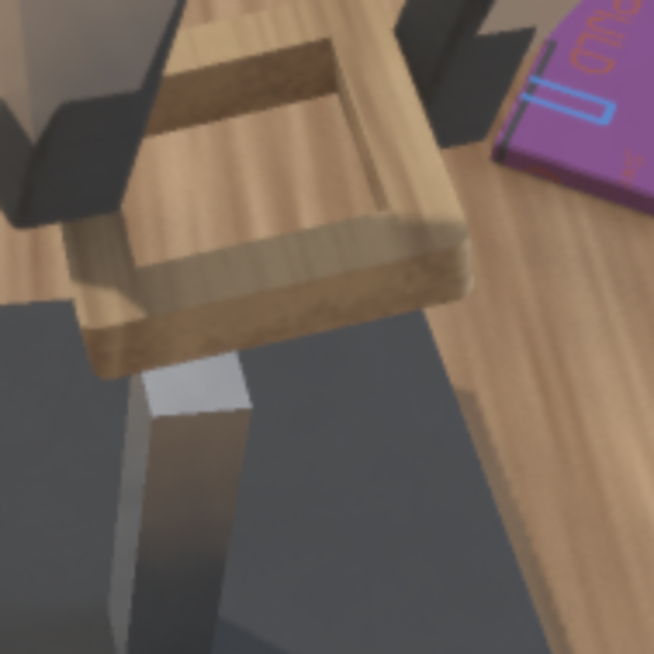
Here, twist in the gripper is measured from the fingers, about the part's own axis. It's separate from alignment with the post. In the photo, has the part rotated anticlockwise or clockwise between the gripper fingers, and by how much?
It has rotated 20° clockwise between the fingers.
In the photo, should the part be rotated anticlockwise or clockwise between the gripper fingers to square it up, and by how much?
It should be rotated 20° anticlockwise between the fingers.
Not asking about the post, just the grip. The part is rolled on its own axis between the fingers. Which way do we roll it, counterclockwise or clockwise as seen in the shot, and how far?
Counterclockwise, 20°
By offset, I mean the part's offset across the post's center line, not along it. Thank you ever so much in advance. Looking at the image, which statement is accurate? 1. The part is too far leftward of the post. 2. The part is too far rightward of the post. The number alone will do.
2
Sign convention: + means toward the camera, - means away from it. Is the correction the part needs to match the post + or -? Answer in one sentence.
The correction is -.
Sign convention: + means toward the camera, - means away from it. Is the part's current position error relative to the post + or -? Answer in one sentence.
The error is +.
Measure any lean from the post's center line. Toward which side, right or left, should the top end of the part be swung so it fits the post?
right
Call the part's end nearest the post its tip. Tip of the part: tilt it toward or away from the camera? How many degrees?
Toward, 5°
